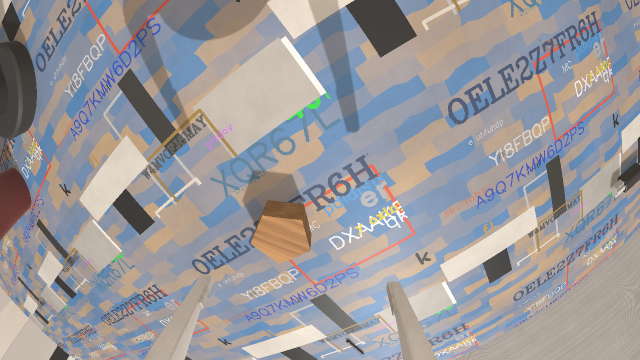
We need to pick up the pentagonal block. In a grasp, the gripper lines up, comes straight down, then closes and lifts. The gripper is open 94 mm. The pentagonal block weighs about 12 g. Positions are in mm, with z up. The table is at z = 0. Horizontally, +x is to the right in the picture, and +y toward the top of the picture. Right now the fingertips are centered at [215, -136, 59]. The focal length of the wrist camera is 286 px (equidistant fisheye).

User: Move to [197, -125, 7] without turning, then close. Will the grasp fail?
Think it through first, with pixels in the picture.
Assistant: Open fingertips: [210, 212] and [348, 217]
Their height above the table: 7 mm
Way in: clear.
The fingers overlap it by 12 mm from their tips.
Width at the pads: 29 mm
Once gripped, the pads press on it about 20° from head-on.
Weight: about 12 g
Center of mass: [282, 231], 10 mm horizontally from the middle of where it's gripped
The pads can hold that.
Answer: No.

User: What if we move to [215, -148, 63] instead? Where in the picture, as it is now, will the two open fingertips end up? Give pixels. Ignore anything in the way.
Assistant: [216, 298] and [384, 304]

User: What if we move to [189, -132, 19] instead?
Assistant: [194, 230] and [336, 236]
